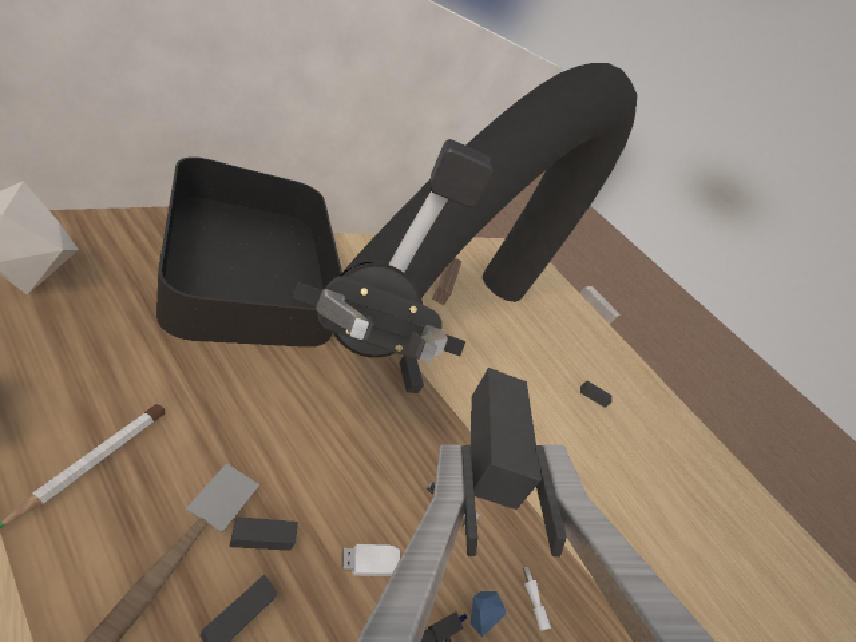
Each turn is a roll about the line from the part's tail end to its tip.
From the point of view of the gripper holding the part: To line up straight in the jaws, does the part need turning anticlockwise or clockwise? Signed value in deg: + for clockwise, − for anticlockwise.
-21.3
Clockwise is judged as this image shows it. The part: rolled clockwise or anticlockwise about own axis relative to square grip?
Clockwise
